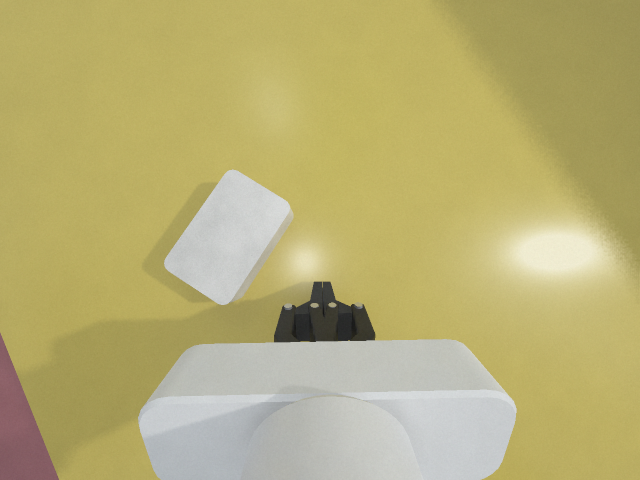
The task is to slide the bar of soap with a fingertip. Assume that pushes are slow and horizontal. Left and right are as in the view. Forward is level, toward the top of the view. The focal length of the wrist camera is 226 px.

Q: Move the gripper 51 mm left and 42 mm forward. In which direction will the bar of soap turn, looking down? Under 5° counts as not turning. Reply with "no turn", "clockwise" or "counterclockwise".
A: counterclockwise
